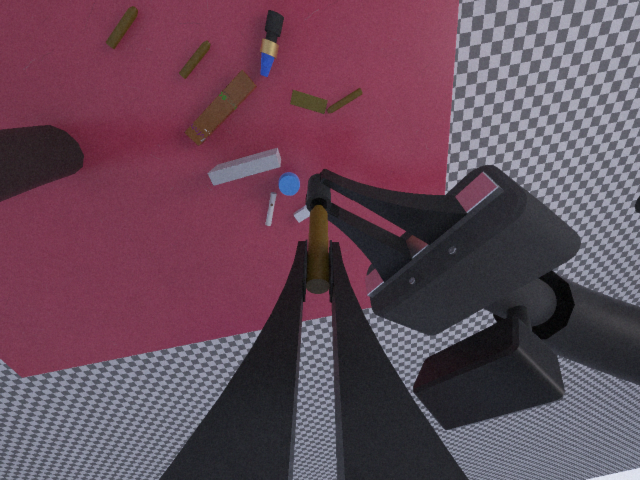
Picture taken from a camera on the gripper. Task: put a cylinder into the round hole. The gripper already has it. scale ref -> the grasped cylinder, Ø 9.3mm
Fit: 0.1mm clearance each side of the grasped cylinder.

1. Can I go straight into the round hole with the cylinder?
Yes. It's lined up and straight, so push it straight in.
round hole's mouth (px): (318, 205)
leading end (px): (318, 208)
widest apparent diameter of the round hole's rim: 17 px
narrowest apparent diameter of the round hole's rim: 15 px
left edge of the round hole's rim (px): (310, 205)
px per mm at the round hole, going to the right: 1.8
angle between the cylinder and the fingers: 0.0 deg
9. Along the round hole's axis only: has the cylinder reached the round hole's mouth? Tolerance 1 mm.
no
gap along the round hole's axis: 3.5 mm
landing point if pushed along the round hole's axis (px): (318, 205)
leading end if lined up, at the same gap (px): (318, 208)
